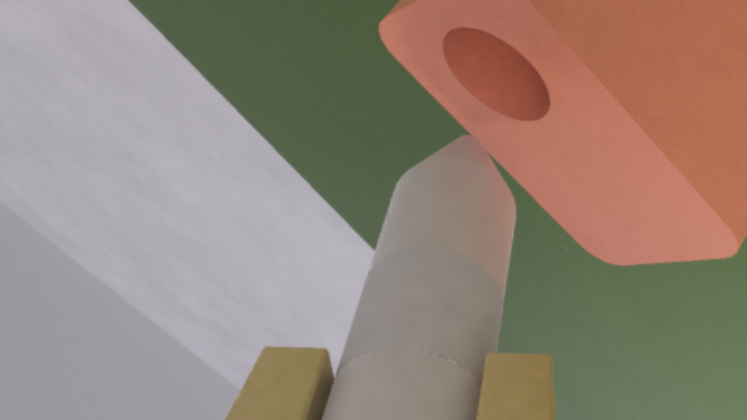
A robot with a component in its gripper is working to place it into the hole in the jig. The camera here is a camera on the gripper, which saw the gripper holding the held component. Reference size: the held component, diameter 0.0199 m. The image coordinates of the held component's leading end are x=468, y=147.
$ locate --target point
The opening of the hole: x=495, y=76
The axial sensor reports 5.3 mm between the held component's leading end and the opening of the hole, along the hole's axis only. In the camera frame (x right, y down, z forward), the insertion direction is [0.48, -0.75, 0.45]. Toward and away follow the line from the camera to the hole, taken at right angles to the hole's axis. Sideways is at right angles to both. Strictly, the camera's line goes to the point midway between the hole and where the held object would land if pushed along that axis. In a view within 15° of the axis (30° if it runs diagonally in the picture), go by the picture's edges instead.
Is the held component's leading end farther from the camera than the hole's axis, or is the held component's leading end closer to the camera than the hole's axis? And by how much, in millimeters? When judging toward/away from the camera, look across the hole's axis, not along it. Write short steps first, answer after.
Tip at x=468, y=147, hole at x=495, y=76
Gap along the axis ≈ 5.3 mm
Pushed straight in, it lands at x=484, y=125
Its miss has a component of 46.0 px farther from the camera
Scale that way ≈ 2.81 px/mm
Offset = 46.0 / 2.81 = 16.4 mm
Final answer: Farther, 16.4 mm
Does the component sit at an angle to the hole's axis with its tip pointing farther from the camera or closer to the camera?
Farther
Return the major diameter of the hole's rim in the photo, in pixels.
128 px
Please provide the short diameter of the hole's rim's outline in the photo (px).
63 px
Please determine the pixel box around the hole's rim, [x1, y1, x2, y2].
[442, 27, 550, 120]
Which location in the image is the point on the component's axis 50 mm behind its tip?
x=421, y=351
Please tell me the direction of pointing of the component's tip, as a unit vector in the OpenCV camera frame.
[0.02, -0.62, 0.79]
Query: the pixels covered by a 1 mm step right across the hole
6.3
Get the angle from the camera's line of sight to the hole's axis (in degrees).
60°
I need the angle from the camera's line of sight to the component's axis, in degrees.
35°
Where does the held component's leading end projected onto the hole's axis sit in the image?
x=478, y=98
